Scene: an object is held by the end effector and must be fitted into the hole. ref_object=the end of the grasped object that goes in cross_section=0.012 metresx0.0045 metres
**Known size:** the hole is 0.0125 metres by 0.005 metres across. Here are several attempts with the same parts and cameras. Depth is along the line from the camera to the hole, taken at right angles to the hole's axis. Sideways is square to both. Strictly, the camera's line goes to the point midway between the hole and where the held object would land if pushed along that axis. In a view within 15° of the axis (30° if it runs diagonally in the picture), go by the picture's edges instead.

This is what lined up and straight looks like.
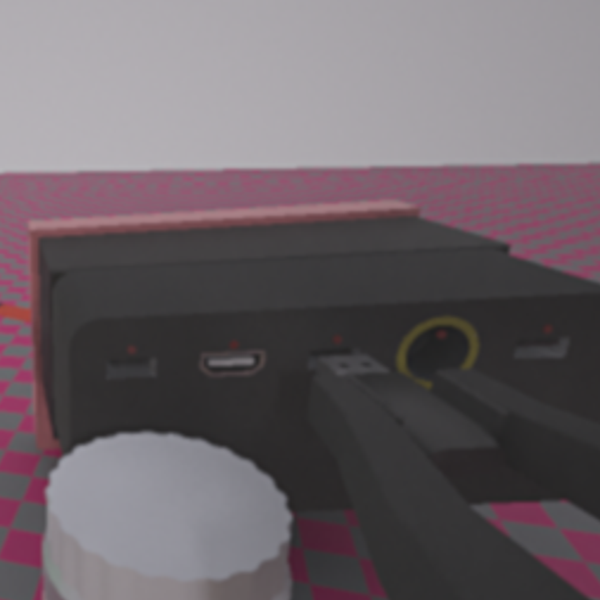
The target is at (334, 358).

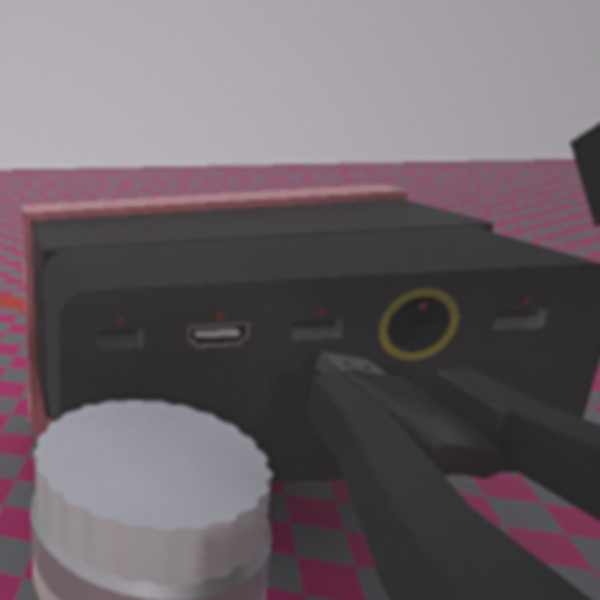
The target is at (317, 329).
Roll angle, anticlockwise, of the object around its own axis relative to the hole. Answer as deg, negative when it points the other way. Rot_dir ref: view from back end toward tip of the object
-14

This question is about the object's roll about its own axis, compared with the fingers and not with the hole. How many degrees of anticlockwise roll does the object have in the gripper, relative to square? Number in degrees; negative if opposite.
-14

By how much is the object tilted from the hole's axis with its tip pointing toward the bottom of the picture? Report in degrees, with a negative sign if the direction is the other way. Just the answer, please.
0

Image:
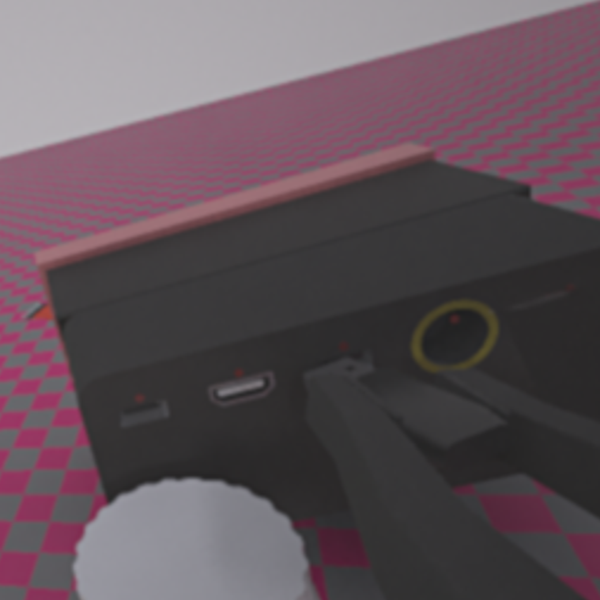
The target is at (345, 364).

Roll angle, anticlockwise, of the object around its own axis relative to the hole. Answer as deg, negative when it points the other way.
2

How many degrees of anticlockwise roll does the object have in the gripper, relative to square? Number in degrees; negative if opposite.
17

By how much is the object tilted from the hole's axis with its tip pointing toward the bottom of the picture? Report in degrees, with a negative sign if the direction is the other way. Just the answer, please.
13

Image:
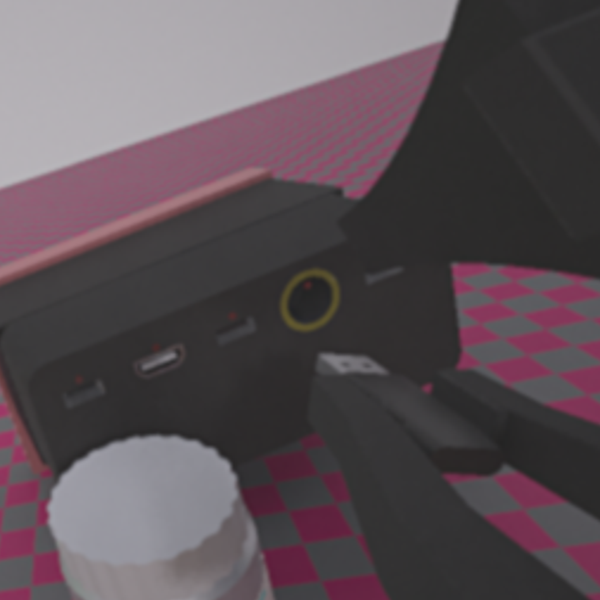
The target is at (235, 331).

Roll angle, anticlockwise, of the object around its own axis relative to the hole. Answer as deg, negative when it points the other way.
-24

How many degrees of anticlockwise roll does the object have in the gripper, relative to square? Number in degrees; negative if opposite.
-7

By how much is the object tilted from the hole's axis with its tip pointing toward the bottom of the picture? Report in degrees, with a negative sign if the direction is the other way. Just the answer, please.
-8

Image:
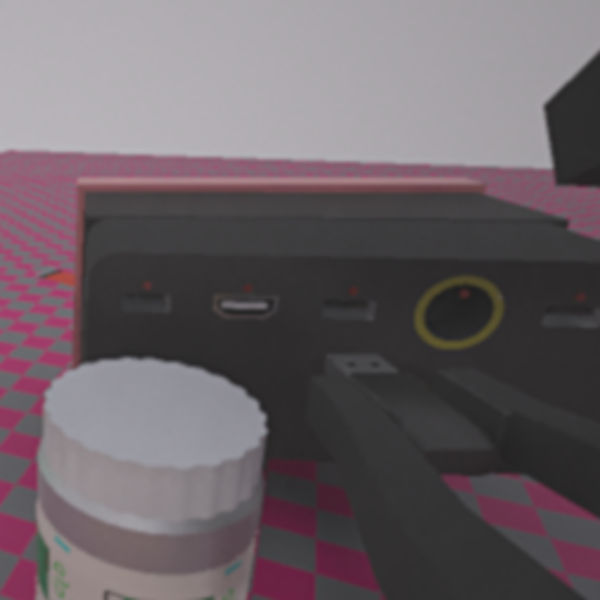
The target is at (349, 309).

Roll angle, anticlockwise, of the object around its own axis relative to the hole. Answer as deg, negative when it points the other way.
2

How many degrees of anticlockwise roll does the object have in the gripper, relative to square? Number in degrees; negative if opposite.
0

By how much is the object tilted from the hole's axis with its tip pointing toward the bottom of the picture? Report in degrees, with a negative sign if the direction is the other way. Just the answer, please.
3

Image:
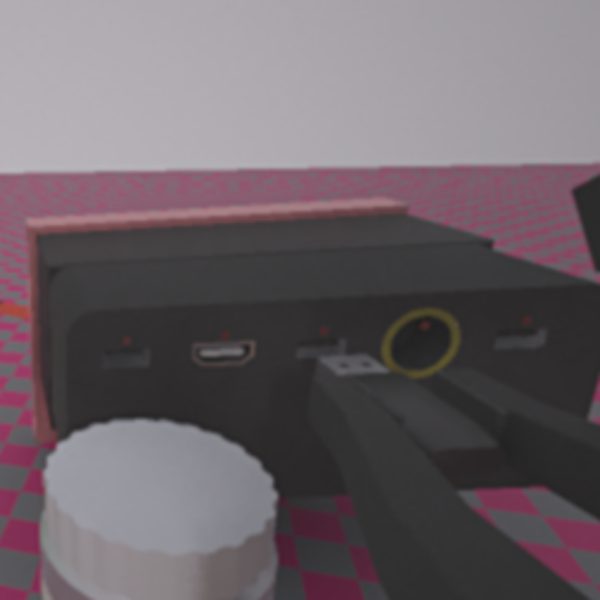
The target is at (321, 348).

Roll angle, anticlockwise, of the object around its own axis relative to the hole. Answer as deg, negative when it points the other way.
0

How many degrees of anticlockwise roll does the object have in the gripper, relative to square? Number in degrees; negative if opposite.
0

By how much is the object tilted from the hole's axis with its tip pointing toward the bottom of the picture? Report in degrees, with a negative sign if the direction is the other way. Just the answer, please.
0

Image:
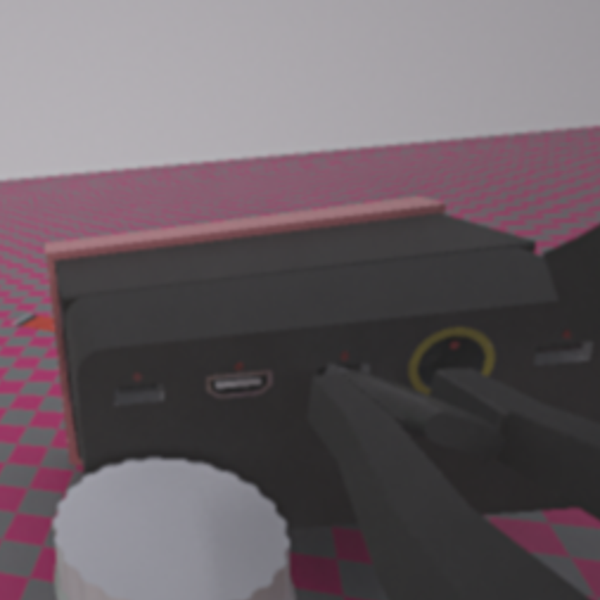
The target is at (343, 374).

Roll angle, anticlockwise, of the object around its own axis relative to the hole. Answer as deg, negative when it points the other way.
-25

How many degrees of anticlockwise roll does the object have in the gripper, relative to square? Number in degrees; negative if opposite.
-21

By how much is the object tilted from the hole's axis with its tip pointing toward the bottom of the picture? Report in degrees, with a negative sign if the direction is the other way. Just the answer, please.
8

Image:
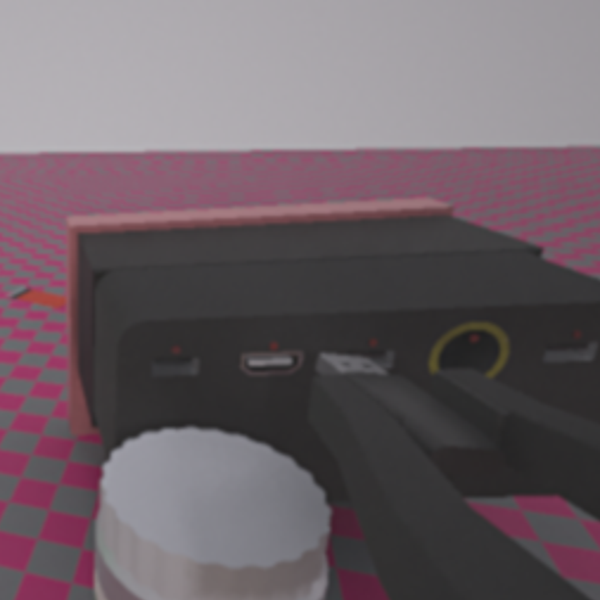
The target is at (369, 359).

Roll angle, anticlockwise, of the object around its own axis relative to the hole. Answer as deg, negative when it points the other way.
-9

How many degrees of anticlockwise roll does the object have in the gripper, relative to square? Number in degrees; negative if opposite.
-9

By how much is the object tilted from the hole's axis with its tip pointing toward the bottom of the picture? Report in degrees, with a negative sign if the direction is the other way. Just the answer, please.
3
